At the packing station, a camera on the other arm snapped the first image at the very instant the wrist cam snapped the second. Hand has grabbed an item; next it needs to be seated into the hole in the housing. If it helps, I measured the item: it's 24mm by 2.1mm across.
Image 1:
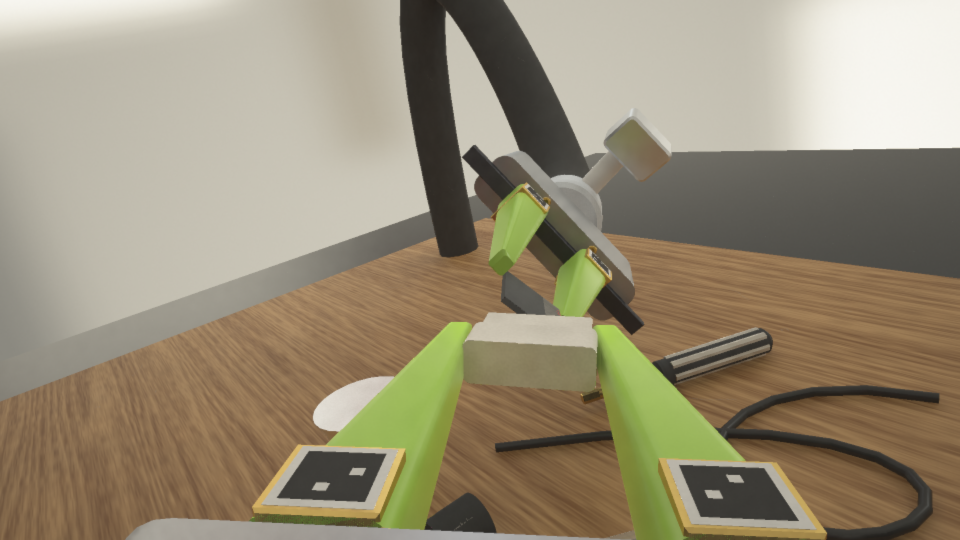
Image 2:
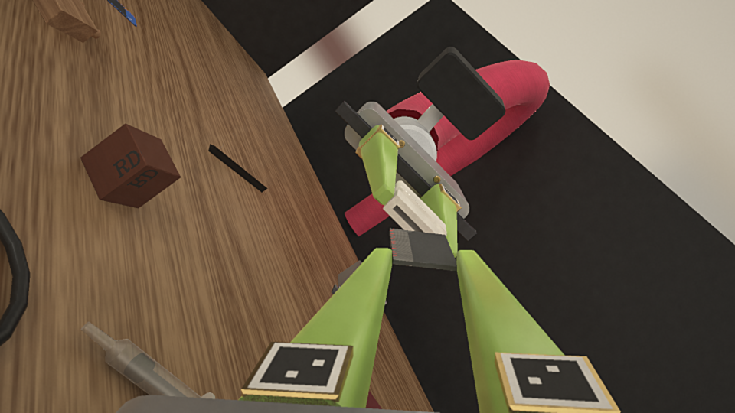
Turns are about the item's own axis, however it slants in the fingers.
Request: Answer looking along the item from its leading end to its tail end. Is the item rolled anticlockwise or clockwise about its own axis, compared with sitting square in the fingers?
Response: Anticlockwise
